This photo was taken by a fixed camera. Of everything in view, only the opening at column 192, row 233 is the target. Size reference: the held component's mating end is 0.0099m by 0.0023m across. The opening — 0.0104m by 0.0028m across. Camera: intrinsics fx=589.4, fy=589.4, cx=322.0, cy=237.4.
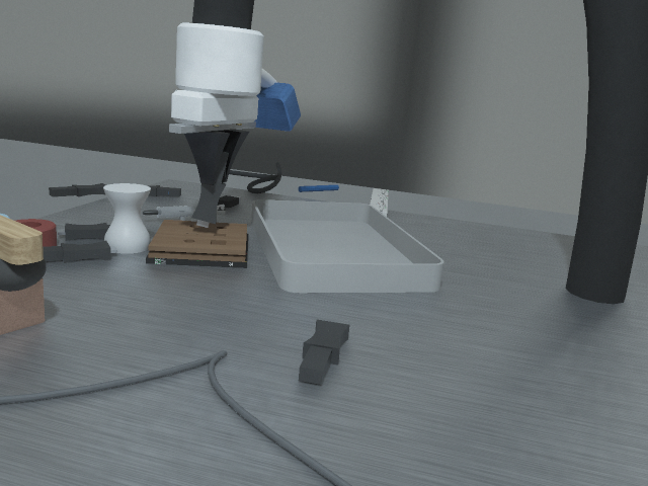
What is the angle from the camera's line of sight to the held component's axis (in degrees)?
77.3
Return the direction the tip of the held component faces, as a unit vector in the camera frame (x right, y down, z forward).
[-0.28, 0.94, 0.19]
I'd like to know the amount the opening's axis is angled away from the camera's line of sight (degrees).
74.0
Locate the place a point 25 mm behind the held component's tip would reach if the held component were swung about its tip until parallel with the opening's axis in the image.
(203,198)
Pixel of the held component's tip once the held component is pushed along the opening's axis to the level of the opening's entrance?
(202,233)
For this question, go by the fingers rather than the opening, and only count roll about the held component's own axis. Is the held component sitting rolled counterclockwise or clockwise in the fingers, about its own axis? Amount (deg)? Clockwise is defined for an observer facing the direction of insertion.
Unclear from this view: somewhere between 5.0 degrees counterclockwise and 46.0 degrees counterclockwise. A closer look or another angle would help.
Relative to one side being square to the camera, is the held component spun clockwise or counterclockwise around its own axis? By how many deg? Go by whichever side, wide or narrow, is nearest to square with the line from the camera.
Unclear from this view: probably between 11.0 degrees clockwise and 29.0 degrees counterclockwise. A closer look or another angle would help.
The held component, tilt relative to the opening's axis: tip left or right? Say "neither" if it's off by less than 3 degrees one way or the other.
Left
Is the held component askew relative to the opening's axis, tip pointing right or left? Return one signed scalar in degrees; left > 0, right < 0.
12.3
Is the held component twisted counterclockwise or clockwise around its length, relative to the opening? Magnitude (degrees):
Hard to tell from this view: somewhere between 35.0 degrees clockwise and 5.0 degrees counterclockwise. I'd look again from closer, or from another side.
